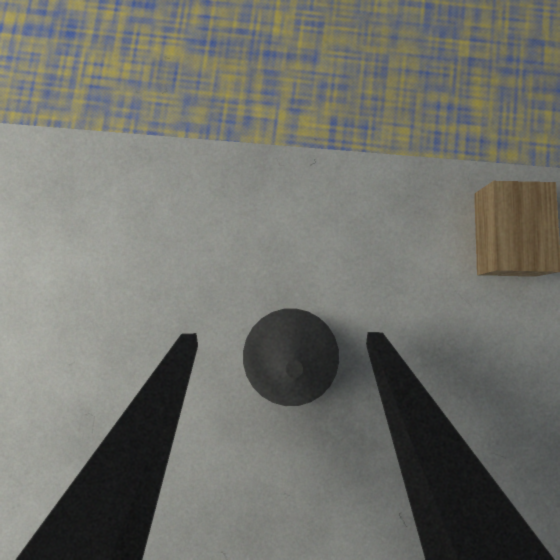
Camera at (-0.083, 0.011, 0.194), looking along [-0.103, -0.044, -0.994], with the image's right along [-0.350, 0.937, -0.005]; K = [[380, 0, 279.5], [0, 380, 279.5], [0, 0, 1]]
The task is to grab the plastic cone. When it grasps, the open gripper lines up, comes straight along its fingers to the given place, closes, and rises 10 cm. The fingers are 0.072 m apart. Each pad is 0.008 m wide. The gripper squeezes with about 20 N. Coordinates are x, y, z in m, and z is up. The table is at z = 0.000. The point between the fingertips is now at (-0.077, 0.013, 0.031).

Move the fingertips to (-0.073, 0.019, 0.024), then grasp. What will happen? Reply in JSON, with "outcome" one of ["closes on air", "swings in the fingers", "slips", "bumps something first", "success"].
{"outcome": "success"}

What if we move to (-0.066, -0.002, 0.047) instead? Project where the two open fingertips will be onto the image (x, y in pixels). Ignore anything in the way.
(140, 355) and (328, 354)

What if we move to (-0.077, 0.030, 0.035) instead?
(232, 353) and (407, 352)
